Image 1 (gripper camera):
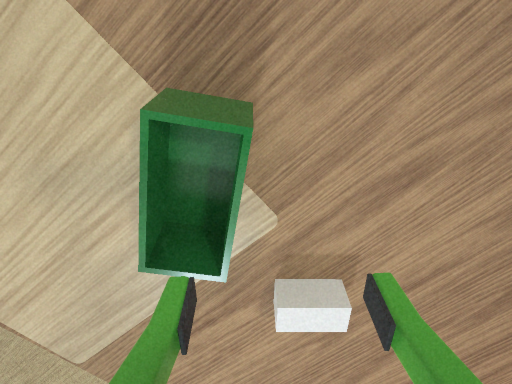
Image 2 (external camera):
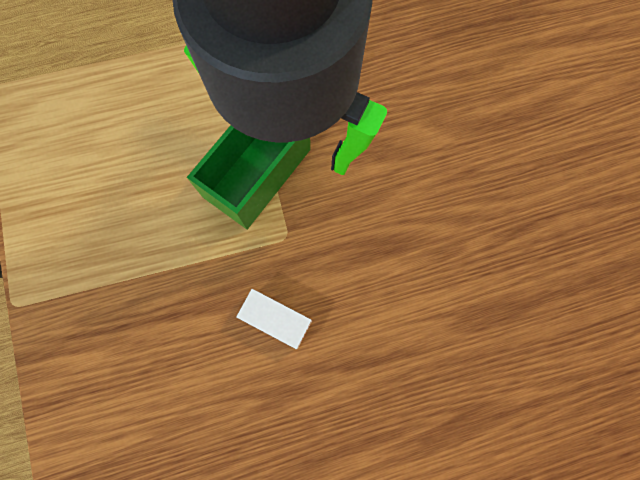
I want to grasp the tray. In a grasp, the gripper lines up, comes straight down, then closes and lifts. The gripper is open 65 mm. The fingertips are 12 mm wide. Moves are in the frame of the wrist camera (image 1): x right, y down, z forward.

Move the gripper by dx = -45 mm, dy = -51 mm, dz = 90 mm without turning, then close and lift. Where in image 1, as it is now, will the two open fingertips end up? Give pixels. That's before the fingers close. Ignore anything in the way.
(152, 170) and (251, 168)

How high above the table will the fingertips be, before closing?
7 mm

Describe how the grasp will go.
It's held firmly, and lifts cleanly.

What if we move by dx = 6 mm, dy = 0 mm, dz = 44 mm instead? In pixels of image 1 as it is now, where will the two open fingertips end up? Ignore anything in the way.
(223, 263) and (348, 261)

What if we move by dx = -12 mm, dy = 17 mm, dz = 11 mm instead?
(170, 320) and (326, 317)

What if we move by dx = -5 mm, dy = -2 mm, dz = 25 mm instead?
(195, 267) and (336, 265)
